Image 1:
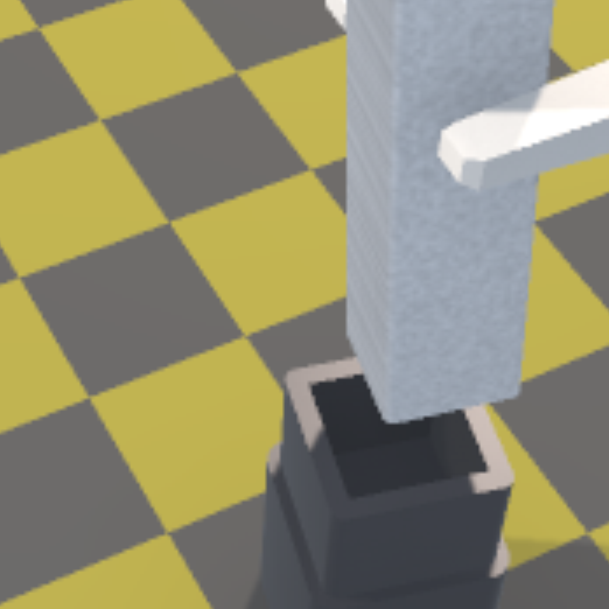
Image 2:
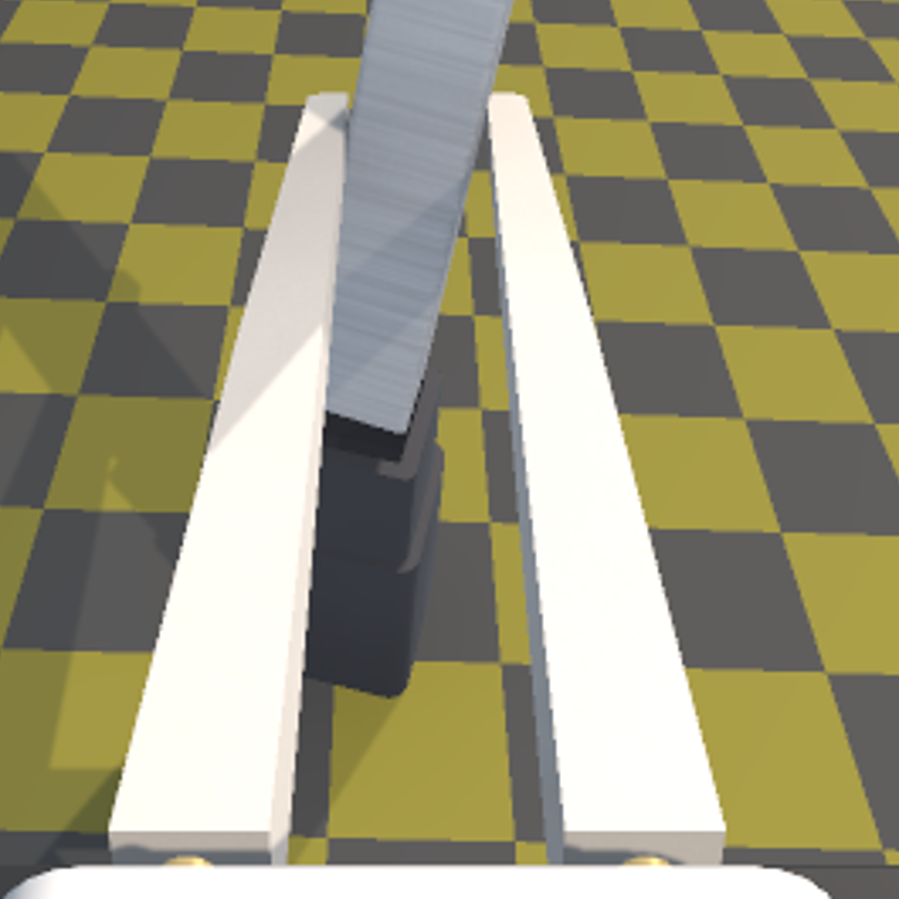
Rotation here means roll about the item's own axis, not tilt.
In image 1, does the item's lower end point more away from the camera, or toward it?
Away

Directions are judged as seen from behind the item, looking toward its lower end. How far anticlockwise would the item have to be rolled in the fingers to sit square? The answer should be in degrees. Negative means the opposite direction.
13
